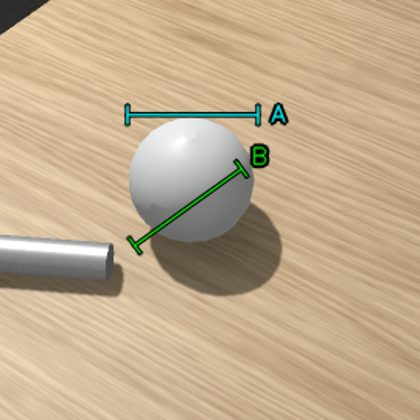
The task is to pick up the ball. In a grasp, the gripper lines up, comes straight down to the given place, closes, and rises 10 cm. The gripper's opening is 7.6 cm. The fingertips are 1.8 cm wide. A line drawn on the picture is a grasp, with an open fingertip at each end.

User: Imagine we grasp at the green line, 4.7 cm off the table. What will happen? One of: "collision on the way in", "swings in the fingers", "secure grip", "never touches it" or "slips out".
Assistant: collision on the way in
